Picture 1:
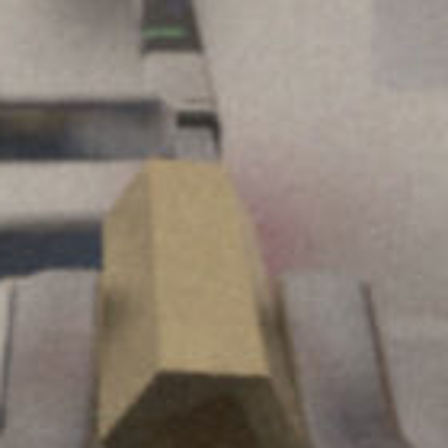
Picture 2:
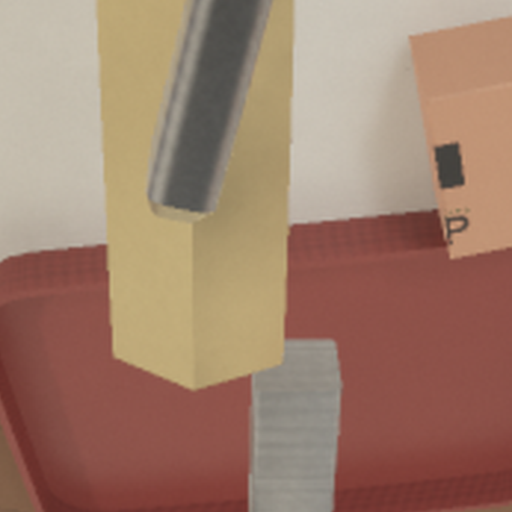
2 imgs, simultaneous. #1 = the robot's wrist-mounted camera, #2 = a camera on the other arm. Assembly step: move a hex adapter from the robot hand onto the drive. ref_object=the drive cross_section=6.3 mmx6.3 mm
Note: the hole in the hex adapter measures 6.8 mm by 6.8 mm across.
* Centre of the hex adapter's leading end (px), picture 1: (179, 220)
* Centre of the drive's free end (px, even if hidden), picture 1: (199, 270)
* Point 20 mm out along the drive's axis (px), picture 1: (212, 375)
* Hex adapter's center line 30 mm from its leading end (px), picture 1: (197, 391)
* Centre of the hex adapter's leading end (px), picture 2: (201, 335)
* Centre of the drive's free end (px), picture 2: (295, 364)
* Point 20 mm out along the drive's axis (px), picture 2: (305, 121)
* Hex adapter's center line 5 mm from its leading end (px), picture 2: (201, 276)
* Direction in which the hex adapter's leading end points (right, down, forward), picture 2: [0.00, 0.87, 0.50]
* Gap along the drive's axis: 4.3 mm
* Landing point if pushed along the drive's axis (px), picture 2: (202, 383)
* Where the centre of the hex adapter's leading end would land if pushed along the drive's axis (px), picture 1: (177, 202)
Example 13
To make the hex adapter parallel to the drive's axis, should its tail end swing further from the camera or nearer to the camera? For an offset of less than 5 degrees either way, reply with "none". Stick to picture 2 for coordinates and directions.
none
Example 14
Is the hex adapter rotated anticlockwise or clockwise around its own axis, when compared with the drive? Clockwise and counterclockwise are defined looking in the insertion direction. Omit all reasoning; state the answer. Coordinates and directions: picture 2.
Anticlockwise
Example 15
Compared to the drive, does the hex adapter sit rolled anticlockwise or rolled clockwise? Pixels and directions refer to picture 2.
Anticlockwise
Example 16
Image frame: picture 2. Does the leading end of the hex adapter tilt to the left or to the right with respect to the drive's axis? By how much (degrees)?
0 degrees
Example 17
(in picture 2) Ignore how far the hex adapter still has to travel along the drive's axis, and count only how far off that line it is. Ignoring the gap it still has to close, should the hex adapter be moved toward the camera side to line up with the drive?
No
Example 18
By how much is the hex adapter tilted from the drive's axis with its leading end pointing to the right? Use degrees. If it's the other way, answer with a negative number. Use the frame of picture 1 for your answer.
0
